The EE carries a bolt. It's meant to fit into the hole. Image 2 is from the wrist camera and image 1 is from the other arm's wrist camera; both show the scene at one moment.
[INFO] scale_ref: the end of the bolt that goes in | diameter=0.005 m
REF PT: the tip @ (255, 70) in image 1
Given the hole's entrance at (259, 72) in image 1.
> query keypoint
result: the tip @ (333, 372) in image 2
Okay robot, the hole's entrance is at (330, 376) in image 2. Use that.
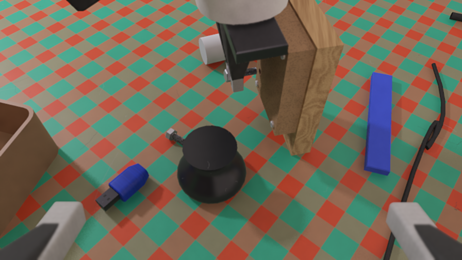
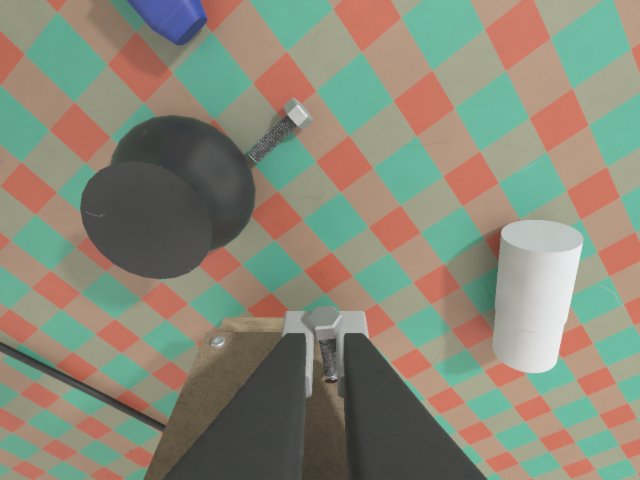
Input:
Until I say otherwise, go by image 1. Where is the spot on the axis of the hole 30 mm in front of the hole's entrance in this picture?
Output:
(216, 78)

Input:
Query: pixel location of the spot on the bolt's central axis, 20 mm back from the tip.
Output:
(227, 75)

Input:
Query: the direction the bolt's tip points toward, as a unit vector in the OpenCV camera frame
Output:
[0.94, -0.20, 0.27]

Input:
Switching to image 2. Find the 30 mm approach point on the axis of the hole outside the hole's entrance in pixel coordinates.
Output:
(331, 289)

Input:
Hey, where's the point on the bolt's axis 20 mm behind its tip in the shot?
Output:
(325, 321)

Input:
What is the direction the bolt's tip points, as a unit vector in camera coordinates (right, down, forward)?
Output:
[0.13, 0.84, 0.53]

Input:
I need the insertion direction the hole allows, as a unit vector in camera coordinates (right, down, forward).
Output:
[0.01, 0.89, 0.46]

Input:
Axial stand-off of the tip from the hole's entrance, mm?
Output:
2.7 mm

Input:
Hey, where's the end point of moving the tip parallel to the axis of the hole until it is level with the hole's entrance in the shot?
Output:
(333, 379)

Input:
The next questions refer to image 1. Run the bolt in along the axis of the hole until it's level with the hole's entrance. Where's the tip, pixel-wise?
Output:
(259, 70)

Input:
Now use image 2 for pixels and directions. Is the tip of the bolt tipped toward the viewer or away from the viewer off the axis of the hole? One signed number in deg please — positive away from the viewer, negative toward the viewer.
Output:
5

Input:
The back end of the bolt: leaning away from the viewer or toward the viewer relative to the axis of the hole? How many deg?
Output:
toward, 5°

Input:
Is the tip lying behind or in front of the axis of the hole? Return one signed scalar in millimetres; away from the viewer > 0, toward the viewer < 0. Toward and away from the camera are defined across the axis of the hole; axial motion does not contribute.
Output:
-1.1

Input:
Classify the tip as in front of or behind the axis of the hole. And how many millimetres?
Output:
in front, 1.1 mm

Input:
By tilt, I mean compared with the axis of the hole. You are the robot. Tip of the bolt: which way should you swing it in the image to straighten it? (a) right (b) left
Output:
b

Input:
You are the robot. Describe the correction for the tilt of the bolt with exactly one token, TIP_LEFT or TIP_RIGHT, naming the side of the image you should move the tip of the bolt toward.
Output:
TIP_LEFT

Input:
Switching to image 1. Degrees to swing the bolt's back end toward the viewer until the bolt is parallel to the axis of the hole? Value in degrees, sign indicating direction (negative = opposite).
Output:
-8

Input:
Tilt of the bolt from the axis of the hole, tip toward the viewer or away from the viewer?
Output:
away
